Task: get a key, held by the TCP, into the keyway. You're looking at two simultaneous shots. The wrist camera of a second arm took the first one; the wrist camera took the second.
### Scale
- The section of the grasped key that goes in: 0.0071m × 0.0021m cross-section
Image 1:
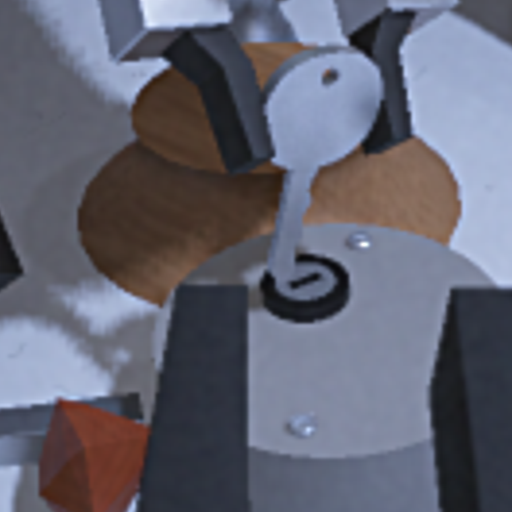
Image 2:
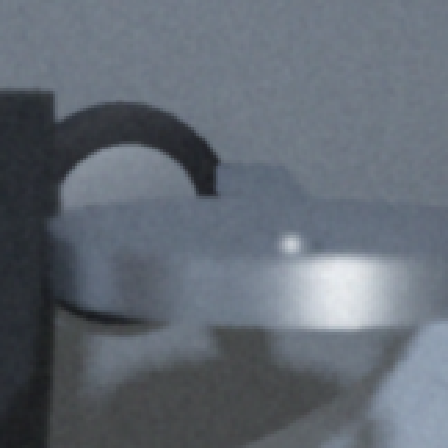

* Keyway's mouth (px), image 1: (305, 281)
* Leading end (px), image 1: (281, 279)
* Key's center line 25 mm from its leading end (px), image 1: (302, 181)
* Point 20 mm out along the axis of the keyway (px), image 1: (301, 206)
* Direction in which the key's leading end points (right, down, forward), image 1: [-0.18, 0.79, 0.59]
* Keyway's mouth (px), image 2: (126, 218)
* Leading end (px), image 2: (238, 175)
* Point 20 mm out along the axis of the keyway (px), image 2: (174, 279)
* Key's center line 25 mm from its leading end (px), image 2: (260, 212)
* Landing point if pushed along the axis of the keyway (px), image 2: (217, 158)
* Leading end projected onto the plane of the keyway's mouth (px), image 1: (283, 306)

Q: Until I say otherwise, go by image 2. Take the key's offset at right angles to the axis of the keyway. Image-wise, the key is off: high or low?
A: High

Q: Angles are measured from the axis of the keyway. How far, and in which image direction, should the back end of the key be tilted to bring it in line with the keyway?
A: 11.0° to the right

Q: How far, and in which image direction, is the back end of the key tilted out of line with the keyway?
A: 11.0° to the left

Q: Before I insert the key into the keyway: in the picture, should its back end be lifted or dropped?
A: Dropped

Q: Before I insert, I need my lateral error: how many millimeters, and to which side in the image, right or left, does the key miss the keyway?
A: 8.3 mm, right

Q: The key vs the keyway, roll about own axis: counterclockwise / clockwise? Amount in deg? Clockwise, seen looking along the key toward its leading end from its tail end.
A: 1.8° clockwise

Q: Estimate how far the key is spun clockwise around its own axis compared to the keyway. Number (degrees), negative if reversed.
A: +1.8

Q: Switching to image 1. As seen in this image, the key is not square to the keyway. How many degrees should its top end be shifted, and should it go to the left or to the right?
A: 12.6 degrees, to the left

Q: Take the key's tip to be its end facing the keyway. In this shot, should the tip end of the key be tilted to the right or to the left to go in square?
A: It should be tilted to the right.

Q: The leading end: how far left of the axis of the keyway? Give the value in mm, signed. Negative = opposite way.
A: +5.0

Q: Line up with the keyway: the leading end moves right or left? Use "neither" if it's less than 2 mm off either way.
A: Right
